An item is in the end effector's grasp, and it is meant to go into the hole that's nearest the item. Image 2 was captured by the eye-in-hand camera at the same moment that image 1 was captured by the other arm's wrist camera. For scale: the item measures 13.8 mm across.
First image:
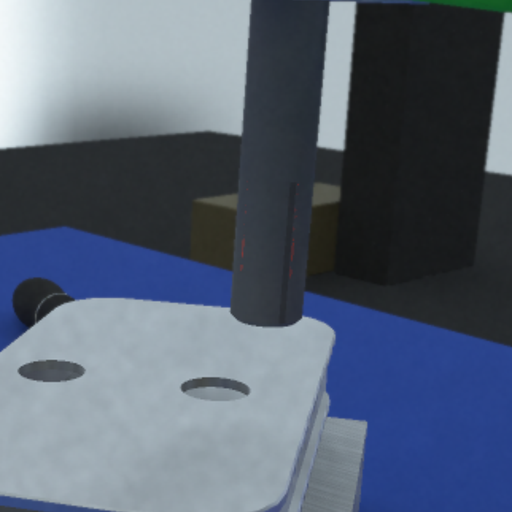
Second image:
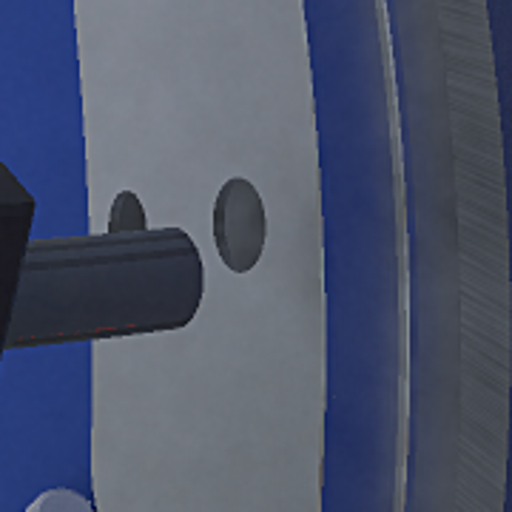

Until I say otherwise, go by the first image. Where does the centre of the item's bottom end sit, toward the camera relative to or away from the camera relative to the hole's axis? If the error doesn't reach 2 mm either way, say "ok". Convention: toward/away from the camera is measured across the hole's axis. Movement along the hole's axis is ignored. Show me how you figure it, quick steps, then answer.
The first image: leading end at [265, 318], hole at [215, 388]
The second image: leading end at [180, 277], hole at [238, 225]
Let g be the gap along the axis, d the offset away from the first image's camera, and s the offset to the right in the first image
s ≈ 9.1 mm
In the first image it looks 14.0 mm out along the axis: 0.94 g + 0.34 d - 0.01 s = 14.0
In the second image it looks 6.1 mm across the axis (down is positive): -0.99 d - 0.11 s = 6.1
Solving: g = 17.6 mm, d = -7.2 mm
So: toward
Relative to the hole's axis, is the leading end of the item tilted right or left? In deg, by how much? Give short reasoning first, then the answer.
Leading end at [265, 318]
50 mm back along its center line: [286, 50]
If it were straight, that would be at [282, 50]
The difference has a component of 3.7 px right
At about 5.64 px/mm, that's 3.7 / 5.64 = 0.7 mm
Its tail end leans asin(0.7 / 50) = 1° that way, so its leading end points left
So: 1 degree left
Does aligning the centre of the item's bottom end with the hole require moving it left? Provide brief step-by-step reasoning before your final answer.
Leading end at [265, 318], hole at [215, 388]
Gap along the axis ≈ 17.5 mm
Pushed straight in, it lands at [260, 403]
Its miss has a component of 45.5 px right
Scale that way ≈ 5.0 px/mm
Offset = 45.5 / 5.0 = 9.1 mm
So: yes
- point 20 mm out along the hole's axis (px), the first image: [220, 294]
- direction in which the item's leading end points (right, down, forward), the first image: [-0.03, 0.95, 0.30]
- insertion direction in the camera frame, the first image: [-0.02, 0.95, 0.31]
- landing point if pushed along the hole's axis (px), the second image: [278, 263]
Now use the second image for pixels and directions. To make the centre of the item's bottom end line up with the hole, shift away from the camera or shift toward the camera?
away
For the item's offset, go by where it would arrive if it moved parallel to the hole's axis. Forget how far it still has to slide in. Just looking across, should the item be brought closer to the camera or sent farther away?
farther away
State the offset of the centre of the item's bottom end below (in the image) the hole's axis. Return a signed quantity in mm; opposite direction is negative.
6.3
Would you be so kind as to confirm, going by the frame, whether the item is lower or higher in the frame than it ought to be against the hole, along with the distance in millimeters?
Lower, 6.3 mm
